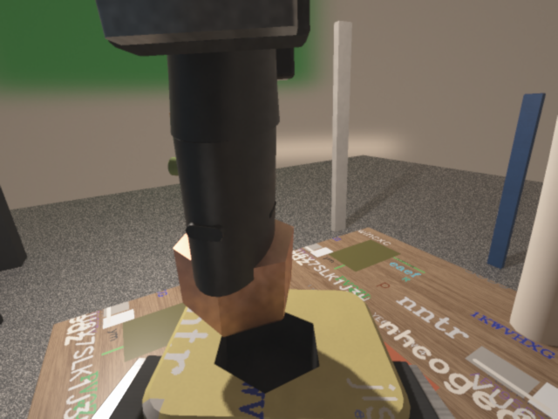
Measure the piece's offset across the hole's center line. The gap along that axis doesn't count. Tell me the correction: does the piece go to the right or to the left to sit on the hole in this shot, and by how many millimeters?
To the right, 7.3 millimeters
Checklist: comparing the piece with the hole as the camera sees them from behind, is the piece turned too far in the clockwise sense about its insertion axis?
Yes
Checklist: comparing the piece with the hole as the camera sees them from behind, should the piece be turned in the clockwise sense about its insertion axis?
No
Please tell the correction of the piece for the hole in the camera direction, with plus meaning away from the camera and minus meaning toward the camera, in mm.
-4.1 mm
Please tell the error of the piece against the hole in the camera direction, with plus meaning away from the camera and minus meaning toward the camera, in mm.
+4.1 mm
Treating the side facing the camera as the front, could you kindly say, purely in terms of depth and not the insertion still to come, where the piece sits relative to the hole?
Behind it
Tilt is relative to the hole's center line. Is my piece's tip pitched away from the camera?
Yes.
